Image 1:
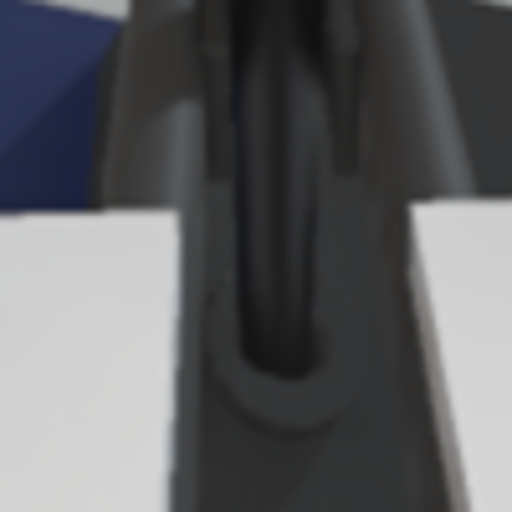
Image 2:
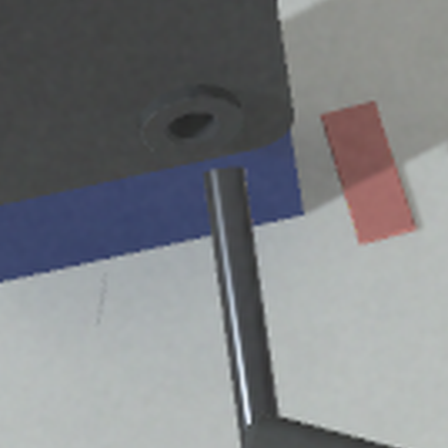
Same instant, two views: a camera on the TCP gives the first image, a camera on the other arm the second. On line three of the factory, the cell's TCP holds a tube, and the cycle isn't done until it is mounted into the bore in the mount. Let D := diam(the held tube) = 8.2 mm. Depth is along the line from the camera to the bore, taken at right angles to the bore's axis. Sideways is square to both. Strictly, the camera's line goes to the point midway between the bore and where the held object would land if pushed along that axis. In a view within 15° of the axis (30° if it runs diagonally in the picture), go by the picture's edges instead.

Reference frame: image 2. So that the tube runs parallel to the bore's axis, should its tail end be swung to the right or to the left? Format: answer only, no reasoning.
Right
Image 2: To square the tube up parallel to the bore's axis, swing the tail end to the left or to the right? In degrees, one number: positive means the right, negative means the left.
4
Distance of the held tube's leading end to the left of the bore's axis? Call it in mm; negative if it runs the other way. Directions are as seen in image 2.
-4.1
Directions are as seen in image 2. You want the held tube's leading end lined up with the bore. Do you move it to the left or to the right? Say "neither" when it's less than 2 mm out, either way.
Left
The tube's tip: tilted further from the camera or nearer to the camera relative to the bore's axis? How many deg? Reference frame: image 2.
23 degrees nearer
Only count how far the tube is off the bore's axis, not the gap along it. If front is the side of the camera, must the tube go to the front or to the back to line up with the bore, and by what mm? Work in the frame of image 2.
To the front, 5.0 mm.
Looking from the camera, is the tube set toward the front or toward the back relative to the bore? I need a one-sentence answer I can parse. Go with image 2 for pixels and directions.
It is set toward the back.
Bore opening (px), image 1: (288, 339)
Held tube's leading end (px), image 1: (275, 340)
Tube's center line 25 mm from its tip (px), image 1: (275, 212)
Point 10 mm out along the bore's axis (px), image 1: (324, 303)
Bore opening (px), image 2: (192, 128)
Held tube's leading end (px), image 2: (223, 171)
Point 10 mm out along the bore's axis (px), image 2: (201, 171)
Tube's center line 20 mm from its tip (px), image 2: (237, 272)
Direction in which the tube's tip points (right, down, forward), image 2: [-0.15, -0.99, 0.08]
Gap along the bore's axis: 7.8 mm
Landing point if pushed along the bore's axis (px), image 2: (216, 138)
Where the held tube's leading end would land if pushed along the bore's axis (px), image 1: (248, 368)
